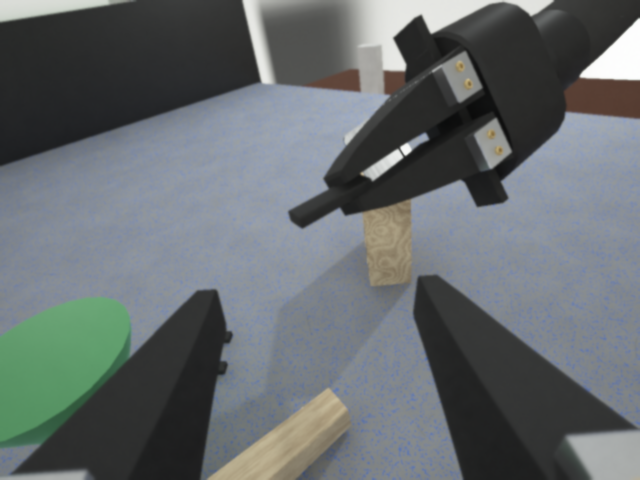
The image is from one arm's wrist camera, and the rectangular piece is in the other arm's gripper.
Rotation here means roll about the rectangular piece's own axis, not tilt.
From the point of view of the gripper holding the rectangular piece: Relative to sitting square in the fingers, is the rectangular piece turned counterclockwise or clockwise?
counterclockwise

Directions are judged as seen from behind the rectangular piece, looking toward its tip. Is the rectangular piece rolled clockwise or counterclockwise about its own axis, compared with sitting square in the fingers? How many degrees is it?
counterclockwise, 29°

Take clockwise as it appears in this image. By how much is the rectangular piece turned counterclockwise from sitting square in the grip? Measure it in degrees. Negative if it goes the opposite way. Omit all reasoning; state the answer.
-29

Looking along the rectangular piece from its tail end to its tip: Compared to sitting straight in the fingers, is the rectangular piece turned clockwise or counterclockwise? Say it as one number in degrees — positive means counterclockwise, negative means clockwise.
29
